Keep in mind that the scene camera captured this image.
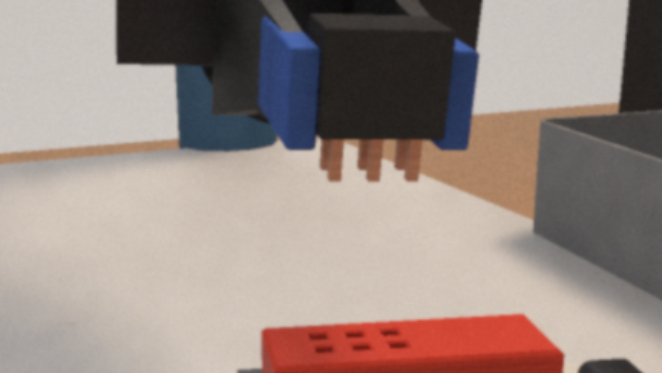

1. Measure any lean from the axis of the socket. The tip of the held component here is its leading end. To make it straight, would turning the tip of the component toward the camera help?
Yes
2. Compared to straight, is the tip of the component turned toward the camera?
No
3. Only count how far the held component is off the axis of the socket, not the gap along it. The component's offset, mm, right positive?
1.7 mm
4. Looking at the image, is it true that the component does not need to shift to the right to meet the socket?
Yes
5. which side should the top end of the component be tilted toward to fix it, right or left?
left
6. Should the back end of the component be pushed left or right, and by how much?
Left, 4°
